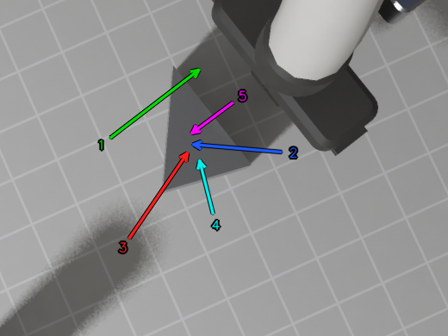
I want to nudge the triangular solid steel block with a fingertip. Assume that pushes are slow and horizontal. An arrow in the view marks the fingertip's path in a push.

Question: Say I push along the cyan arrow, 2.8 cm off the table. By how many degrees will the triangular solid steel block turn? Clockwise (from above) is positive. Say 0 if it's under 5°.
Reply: 0
